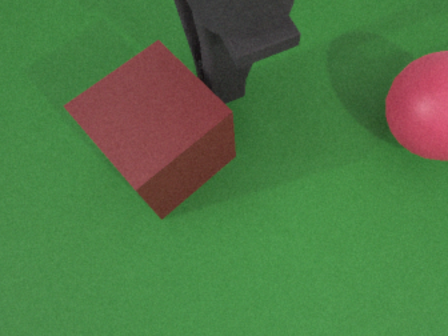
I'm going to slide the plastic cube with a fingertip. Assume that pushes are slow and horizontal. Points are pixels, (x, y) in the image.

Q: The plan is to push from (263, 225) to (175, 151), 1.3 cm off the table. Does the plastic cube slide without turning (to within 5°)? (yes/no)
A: yes
